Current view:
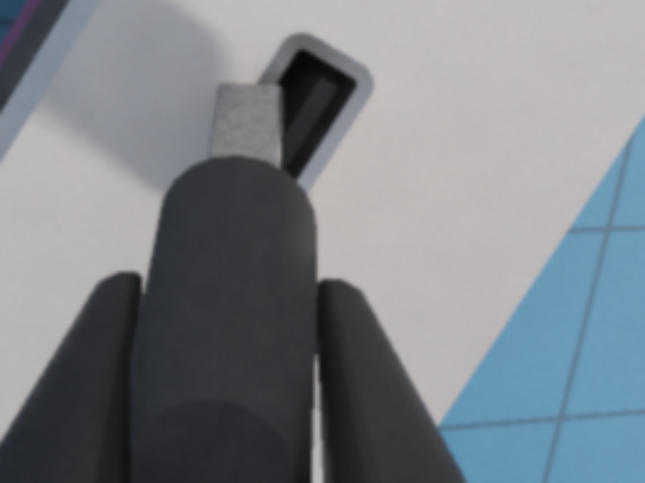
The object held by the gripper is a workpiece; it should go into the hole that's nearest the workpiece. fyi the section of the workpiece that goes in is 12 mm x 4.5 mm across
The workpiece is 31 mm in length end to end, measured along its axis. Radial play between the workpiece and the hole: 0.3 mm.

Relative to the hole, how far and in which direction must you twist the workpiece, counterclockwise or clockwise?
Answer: Twist it 29.9° clockwise.
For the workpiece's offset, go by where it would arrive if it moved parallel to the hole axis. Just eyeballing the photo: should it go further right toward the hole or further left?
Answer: It should go further right.
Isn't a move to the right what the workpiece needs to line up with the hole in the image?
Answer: Yes
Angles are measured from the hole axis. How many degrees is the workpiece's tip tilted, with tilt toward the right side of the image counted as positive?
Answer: 3.5°
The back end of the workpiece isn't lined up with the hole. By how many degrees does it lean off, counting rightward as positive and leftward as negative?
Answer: -3.5°
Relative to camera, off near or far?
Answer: Far
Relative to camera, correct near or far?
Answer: Near
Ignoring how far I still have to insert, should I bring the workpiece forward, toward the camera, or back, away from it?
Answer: I should bring it forward.
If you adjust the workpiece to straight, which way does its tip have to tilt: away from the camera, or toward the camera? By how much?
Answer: Away from the camera, 4.8 degrees
